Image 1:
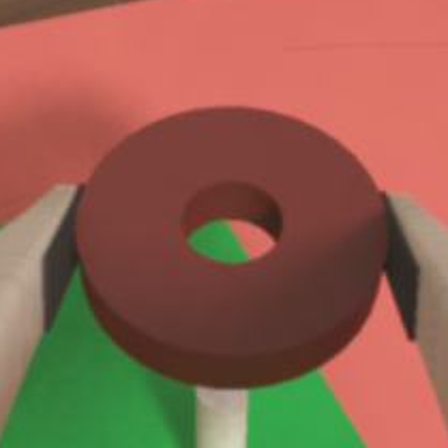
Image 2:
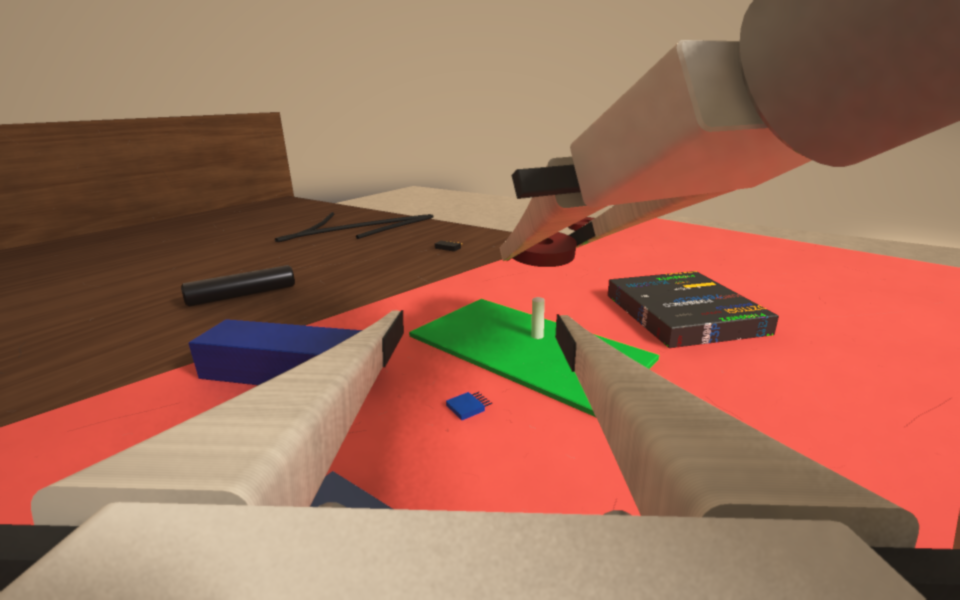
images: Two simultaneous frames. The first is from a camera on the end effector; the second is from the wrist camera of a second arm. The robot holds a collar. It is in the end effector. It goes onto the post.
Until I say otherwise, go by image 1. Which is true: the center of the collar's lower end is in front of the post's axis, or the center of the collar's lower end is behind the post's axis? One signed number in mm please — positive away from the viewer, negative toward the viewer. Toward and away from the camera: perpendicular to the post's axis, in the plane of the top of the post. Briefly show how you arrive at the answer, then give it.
Image 1: bottom at (230, 259), post at (221, 388)
Image 2: bottom at (541, 253), post at (538, 299)
Let g be the gap along the axis, d the offset away from image 1's camera, and s the offset to the right in image 1
s ≈ 0.9 mm
In image 1 it looks 17.8 mm out along the axis: 0.58 g + 0.81 d = 17.8
In image 2 it looks 28.8 mm out along the axis: 0.92 g + 0.34 d + 0.19 s = 28.8
Solving: g = 31.3 mm, d = -0.4 mm
=> -0.4
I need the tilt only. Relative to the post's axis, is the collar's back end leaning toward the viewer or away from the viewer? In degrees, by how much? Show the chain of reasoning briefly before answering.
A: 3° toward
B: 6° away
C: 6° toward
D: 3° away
Bottom at (230, 259)
10 mm back along its center line: (232, 215)
If it were straight, that would be at (232, 209)
The difference has a component of 5.3 px toward the viewer
At about 5.4 px/mm, that's 5.3 / 5.4 = 1.0 mm
Its back end leans asin(1.0 / 10) = 6° that way, so its bottom points away from the viewer
=> C
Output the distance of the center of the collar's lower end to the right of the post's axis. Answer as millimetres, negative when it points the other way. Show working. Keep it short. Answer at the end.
Bottom at (230, 259), post at (221, 388)
Gap along the axis ≈ 31.3 mm
Pushed straight on, it lands at (227, 391)
Its miss has a component of 5.6 px to the right
Scale that way ≈ 6.36 px/mm
Offset = 5.6 / 6.36 = 0.9 mm
=> 0.9
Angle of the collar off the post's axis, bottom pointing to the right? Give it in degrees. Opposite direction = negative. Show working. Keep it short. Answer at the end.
Bottom at (230, 259)
10 mm back along its center line: (232, 215)
If it were straight, that would be at (232, 209)
The difference has a component of 0.7 px to the right
At about 7.46 px/mm, that's 0.7 / 7.46 = 0.1 mm
Its back end leans asin(0.1 / 10) = 1° that way, so its bottom points to the left
=> -1
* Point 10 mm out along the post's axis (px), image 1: (222, 349)
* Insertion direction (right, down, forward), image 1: [-0.02, 0.72, 0.69]
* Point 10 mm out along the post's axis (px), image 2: (538, 285)
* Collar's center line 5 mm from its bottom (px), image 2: (541, 246)
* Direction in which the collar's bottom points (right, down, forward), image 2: [-0.02, 0.88, 0.47]
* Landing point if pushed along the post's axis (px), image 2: (539, 299)
